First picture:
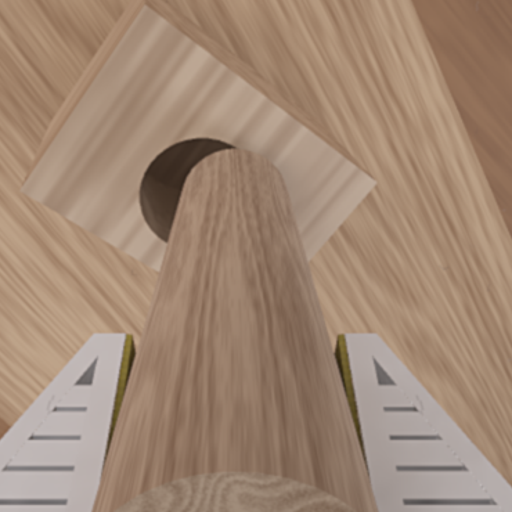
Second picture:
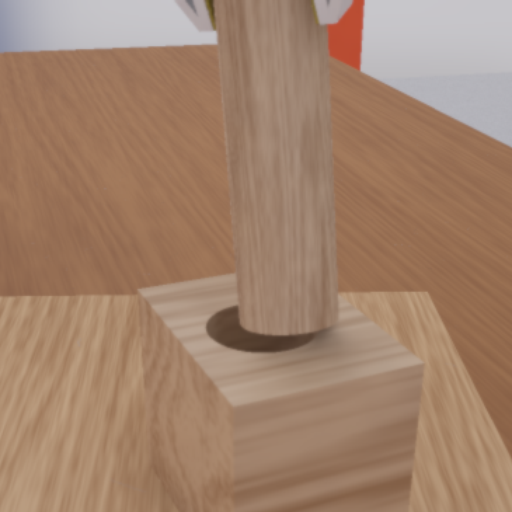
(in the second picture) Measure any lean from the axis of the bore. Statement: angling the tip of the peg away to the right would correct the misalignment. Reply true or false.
false
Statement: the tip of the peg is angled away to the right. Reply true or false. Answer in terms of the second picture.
true
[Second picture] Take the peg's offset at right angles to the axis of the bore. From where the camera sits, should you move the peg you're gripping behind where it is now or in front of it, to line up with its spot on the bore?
Behind
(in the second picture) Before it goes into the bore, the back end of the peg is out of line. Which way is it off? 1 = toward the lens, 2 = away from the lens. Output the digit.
2
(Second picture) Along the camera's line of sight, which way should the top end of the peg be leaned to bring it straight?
Toward the camera
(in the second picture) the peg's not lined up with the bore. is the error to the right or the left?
to the right
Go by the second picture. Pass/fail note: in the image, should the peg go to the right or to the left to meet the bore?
To the left
